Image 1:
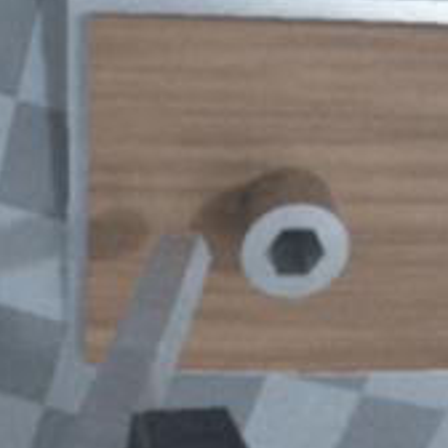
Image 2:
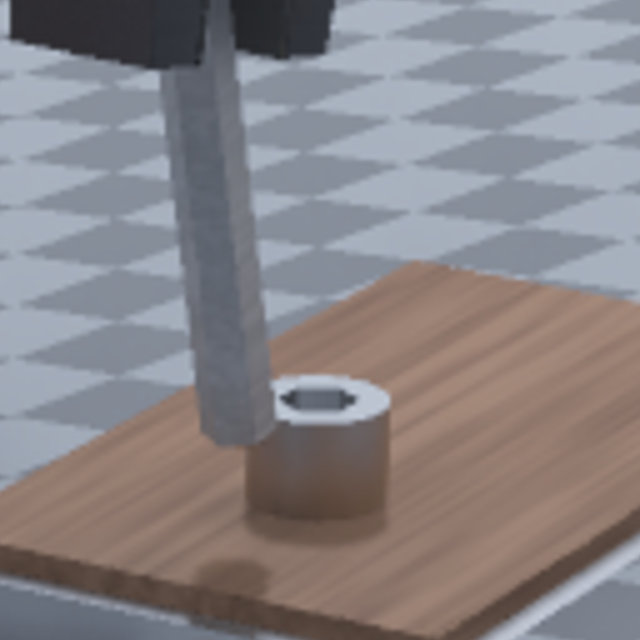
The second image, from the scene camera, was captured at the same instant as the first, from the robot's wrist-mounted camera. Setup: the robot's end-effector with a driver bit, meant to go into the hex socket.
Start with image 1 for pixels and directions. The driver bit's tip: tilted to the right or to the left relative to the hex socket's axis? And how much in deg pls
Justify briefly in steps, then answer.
Tip at [183, 249]
30 mm back along its center line: [110, 431]
If it were straight, that would be at [184, 442]
The difference has a component of 72.2 px to the left
At about 12.18 px/mm, that's 72.2 / 12.18 = 5.9 mm
Its back end leans asin(5.9 / 30) = 11° that way, so its tip points to the right
Final answer: right, 11°

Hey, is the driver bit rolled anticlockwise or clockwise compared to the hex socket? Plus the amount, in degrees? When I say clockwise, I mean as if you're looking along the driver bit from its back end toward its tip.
clockwise, 4°

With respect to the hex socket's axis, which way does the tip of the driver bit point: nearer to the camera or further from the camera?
further

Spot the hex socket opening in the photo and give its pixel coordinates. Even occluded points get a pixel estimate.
[295, 252]

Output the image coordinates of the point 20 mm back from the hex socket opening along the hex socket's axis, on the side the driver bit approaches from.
[319, 367]

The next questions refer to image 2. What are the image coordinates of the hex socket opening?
[318, 399]

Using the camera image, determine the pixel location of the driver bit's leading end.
[239, 433]

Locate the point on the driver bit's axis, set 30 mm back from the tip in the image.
[202, 110]

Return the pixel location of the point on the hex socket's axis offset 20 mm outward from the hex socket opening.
[322, 172]

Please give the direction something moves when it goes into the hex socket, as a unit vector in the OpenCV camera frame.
[-0.02, 0.91, 0.41]

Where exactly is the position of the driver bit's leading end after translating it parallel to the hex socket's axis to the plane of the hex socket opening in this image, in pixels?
[239, 441]

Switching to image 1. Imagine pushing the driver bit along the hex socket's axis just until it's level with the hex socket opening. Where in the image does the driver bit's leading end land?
[183, 246]
